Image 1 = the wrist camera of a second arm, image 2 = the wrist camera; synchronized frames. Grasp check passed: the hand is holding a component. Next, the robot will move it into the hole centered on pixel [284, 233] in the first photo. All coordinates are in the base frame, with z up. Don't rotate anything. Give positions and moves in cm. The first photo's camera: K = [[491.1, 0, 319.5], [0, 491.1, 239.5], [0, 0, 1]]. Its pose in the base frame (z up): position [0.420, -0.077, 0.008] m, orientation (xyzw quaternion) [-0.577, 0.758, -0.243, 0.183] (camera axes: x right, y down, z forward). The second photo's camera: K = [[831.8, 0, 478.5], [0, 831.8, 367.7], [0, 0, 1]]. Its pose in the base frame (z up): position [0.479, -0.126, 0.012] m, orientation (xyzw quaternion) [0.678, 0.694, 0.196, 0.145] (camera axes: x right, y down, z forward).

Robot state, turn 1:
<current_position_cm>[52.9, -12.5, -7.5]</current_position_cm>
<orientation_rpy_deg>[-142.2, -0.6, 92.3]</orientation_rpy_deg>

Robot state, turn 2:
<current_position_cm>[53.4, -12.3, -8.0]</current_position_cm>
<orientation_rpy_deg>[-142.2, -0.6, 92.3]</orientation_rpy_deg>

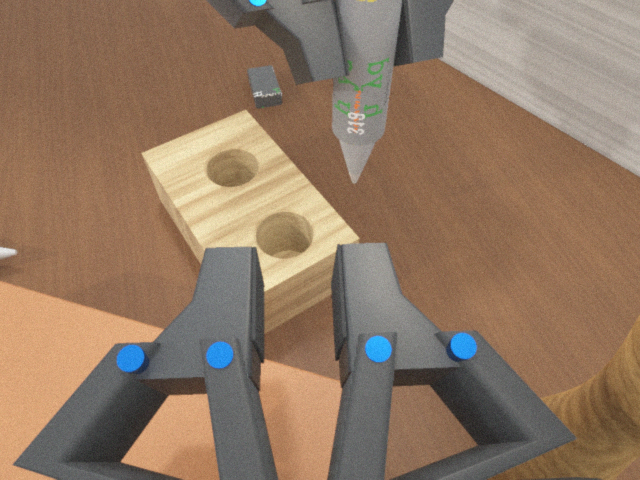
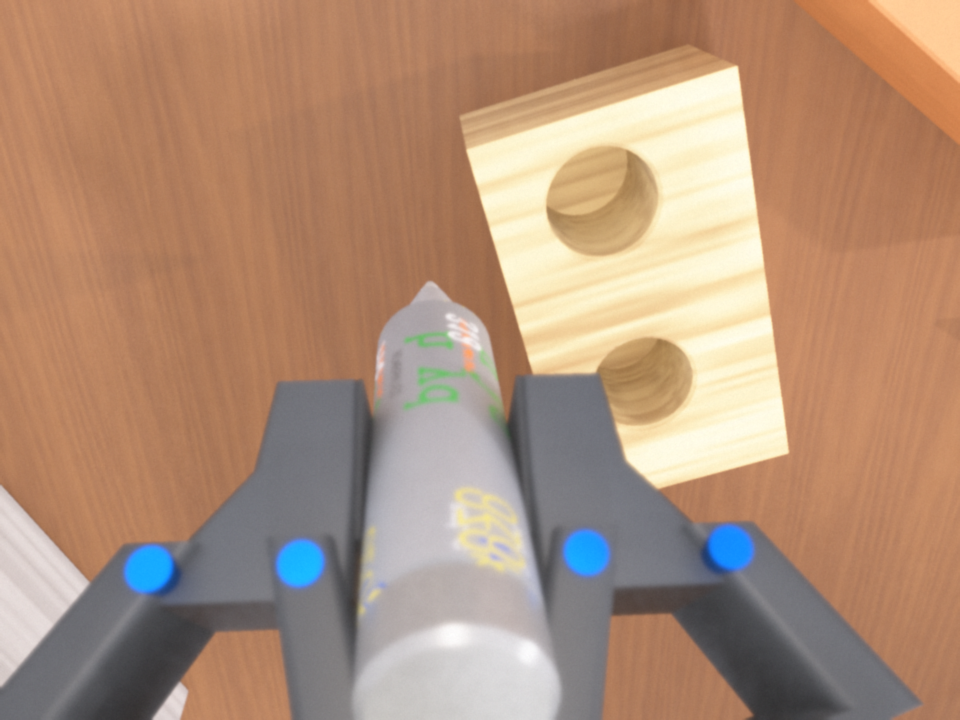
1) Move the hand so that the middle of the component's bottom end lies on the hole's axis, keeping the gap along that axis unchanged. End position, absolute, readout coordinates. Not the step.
[51.8, -9.2, -8.0]
